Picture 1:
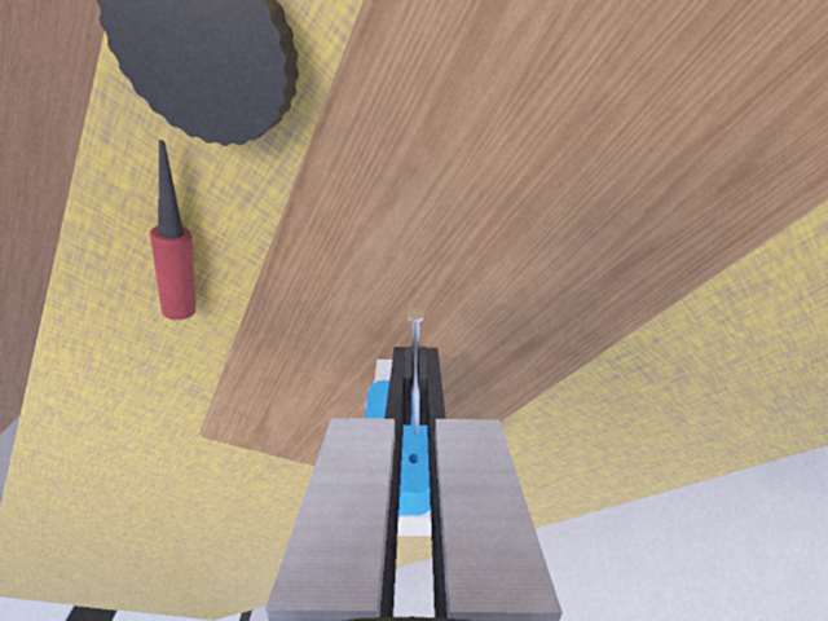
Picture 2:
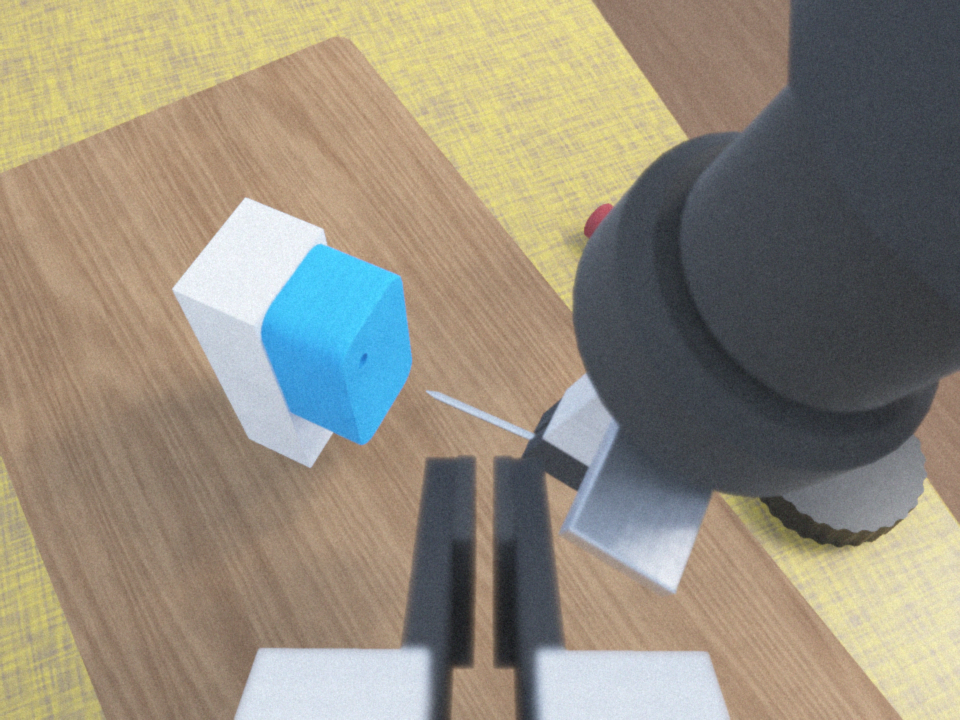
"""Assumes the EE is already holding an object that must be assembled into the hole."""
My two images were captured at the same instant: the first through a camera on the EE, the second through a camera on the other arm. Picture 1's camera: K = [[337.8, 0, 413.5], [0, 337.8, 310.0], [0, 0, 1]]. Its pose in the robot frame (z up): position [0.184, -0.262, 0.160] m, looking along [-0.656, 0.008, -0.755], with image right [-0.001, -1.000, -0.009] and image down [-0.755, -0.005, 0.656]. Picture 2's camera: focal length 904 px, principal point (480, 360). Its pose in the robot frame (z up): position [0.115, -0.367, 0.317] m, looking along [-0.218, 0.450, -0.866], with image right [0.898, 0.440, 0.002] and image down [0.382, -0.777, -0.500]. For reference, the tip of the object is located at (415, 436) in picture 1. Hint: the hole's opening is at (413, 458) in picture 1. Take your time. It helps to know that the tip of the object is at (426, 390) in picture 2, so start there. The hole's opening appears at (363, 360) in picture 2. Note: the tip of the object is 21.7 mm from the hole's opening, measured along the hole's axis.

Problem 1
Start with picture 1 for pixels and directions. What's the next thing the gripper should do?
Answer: It's lined up and straight, so guide it straight in.
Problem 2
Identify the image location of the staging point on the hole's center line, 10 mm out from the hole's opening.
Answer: (413, 448)
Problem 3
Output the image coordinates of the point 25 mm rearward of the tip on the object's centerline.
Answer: (415, 402)
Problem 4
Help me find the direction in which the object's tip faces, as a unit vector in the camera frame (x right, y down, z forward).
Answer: [0.00, 0.75, 0.66]
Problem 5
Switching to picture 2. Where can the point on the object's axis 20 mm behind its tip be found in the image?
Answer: (488, 418)
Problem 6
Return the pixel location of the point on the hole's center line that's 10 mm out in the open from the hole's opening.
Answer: (392, 373)
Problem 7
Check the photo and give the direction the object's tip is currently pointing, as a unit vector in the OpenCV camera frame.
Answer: [-0.90, -0.38, 0.22]
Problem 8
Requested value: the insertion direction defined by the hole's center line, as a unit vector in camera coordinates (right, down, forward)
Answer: [-0.90, -0.38, 0.22]
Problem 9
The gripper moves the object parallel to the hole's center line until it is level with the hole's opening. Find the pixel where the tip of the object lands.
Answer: (361, 362)
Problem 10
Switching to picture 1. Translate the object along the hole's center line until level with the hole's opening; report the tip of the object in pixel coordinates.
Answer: (415, 459)
